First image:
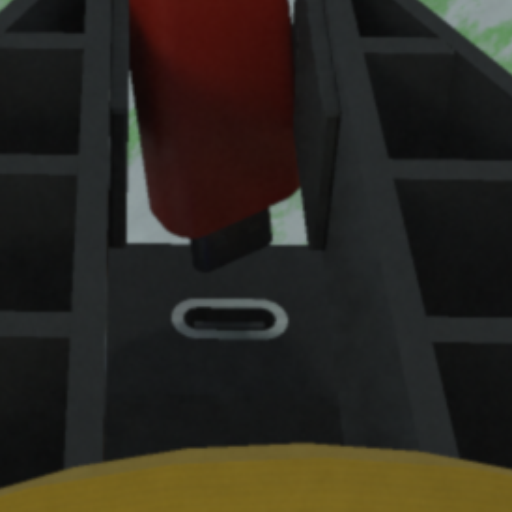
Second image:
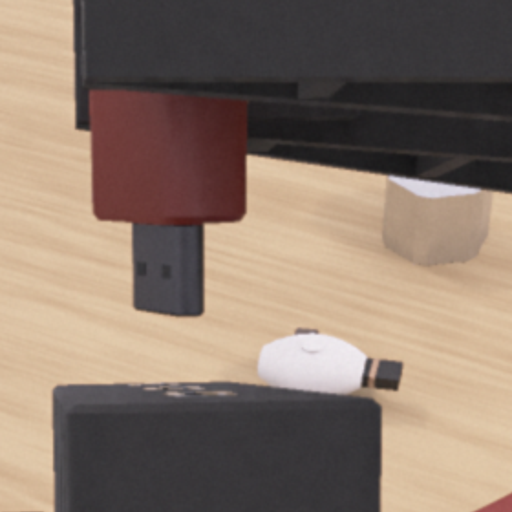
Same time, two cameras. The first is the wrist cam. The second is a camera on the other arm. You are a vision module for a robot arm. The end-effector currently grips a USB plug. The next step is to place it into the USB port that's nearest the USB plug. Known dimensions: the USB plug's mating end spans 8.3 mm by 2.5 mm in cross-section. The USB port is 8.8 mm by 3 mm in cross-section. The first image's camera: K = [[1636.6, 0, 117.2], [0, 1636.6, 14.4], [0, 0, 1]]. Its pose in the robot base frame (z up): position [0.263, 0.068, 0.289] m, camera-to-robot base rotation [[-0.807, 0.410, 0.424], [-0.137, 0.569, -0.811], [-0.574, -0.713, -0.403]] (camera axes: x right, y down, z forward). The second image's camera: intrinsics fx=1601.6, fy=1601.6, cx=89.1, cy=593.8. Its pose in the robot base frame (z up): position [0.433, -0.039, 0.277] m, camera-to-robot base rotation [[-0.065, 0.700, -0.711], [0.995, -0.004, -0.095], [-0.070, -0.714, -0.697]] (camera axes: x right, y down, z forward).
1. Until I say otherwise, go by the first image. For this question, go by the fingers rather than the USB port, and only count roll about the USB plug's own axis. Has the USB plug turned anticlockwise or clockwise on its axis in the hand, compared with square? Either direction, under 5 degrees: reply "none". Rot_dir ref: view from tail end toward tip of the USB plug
anticlockwise
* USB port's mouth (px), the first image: (229, 319)
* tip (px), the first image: (233, 253)
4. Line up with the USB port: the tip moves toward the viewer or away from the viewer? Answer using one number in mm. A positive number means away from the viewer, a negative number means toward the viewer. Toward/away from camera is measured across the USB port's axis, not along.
-2
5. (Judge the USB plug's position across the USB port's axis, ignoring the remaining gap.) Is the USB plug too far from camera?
Yes
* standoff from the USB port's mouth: 6 mm
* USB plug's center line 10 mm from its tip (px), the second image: (166, 180)
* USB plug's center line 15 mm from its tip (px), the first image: (219, 128)
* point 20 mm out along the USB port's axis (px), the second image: (196, 130)
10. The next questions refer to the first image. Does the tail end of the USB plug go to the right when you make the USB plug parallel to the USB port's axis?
yes
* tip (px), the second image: (168, 312)
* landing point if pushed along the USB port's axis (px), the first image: (229, 301)
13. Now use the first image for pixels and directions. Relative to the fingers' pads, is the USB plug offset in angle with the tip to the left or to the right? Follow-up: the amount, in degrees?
8 degrees right
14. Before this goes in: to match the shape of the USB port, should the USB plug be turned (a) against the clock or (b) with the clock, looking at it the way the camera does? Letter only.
b
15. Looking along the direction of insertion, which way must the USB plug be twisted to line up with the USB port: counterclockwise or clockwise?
clockwise
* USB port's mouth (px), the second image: (199, 393)
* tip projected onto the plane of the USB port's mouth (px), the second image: (168, 394)
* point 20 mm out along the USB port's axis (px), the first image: (240, 157)
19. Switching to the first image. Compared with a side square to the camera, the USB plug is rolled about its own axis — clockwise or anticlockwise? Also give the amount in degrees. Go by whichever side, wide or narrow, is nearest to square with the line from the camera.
26 degrees anticlockwise
